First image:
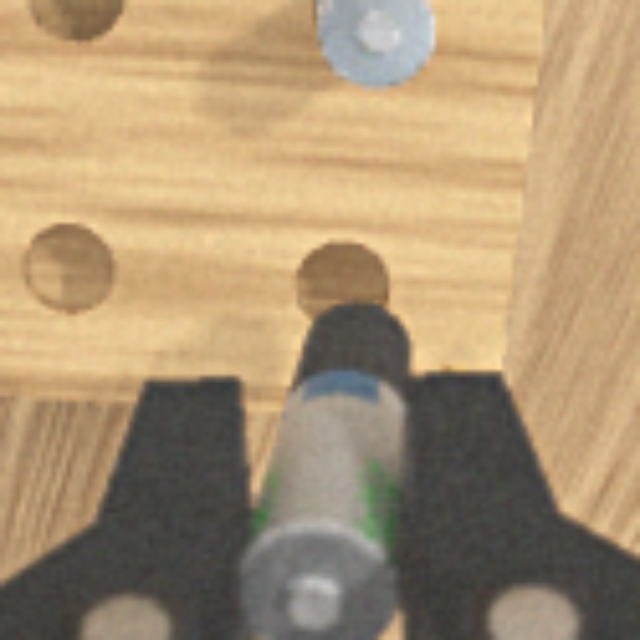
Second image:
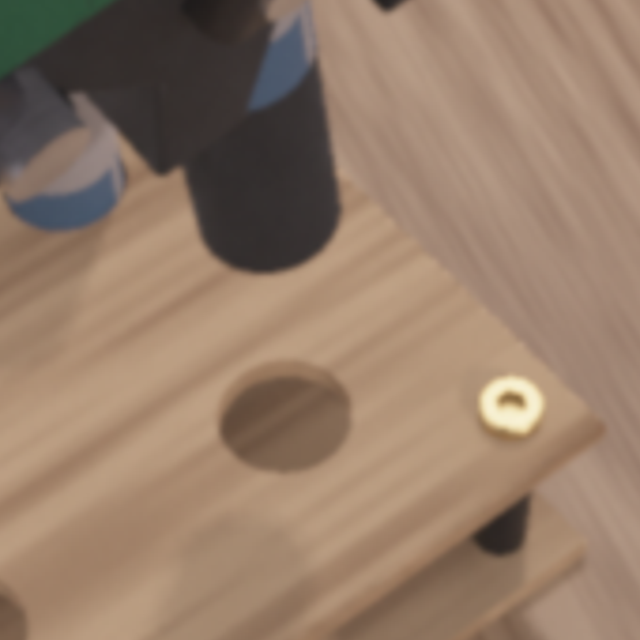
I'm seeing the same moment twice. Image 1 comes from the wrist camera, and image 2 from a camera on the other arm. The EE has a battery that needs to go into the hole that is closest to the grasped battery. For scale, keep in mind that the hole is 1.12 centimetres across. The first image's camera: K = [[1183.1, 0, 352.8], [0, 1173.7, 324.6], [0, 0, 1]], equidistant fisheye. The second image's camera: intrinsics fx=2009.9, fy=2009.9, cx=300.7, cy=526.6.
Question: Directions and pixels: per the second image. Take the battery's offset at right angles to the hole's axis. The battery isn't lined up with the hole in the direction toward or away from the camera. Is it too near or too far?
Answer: Too far
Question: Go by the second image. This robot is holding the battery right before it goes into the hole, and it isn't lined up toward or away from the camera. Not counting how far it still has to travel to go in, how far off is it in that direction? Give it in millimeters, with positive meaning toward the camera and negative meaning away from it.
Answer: -1 mm
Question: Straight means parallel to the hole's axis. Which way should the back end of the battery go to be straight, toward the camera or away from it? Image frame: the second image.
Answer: Away from the camera, by 3°.
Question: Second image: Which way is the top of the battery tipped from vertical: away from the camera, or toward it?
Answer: toward
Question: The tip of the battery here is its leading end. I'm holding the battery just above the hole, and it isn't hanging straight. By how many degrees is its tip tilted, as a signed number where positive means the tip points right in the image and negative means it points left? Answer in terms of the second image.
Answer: 4°
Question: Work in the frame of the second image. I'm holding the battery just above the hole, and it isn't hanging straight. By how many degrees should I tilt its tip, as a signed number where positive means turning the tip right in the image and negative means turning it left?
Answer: -4°
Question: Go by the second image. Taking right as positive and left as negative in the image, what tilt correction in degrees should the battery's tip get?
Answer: -4°
